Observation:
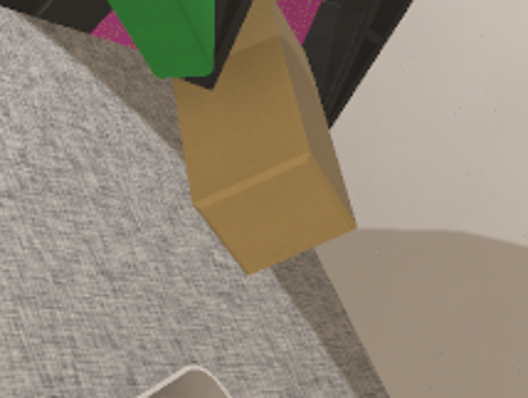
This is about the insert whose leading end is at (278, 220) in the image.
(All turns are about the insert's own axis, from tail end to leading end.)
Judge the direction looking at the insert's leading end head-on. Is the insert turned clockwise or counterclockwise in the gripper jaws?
Clockwise

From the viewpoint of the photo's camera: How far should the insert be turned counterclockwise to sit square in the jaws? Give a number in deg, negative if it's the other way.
+19
